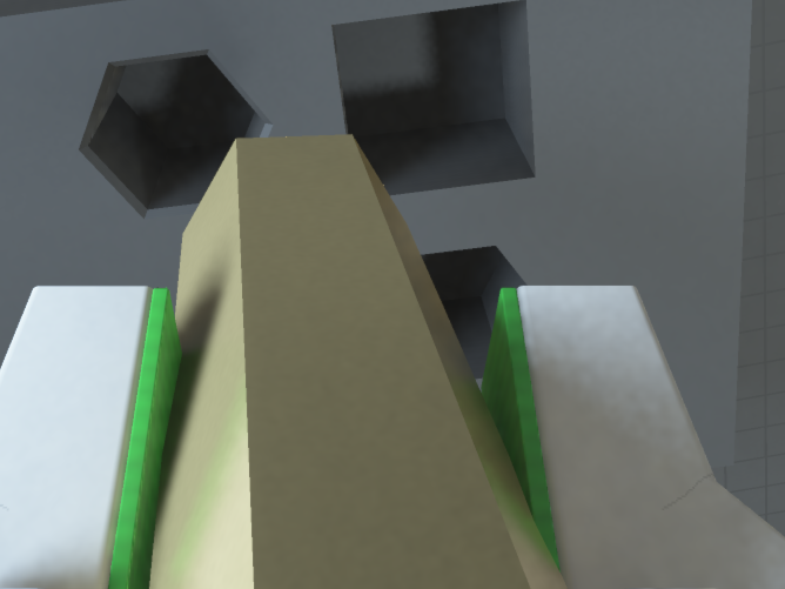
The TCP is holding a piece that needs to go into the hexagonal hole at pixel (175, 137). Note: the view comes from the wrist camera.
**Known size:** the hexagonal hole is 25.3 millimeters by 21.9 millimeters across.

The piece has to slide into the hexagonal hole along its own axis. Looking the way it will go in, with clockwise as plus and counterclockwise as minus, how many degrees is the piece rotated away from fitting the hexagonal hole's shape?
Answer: +7°

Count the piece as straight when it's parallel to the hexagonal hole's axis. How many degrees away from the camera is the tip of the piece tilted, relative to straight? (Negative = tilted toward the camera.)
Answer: 4°

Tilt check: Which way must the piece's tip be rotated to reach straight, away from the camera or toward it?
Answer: The tip must be rotated 4° toward the camera.

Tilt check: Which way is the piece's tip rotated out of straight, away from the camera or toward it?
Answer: The tip is rotated 4° away from the camera.

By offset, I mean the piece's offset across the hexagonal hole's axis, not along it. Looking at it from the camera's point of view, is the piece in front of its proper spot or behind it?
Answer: front

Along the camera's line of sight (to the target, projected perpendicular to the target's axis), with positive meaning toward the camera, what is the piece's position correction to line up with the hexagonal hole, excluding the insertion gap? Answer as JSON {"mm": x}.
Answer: {"mm": -5}

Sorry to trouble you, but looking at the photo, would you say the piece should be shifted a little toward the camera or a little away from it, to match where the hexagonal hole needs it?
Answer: away

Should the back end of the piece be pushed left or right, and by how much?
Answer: Left, 4°

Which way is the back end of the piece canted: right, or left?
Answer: It's canted right.

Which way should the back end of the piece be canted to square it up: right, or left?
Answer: It should be canted left.

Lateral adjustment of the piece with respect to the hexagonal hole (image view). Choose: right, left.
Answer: Left
